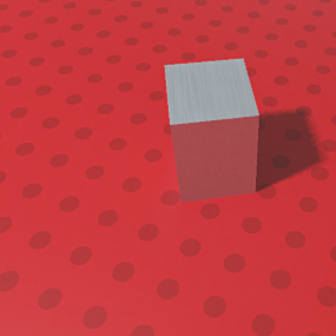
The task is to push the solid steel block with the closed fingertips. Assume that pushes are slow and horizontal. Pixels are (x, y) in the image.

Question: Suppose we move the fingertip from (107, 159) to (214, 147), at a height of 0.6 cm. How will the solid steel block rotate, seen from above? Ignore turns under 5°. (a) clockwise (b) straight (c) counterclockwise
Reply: a
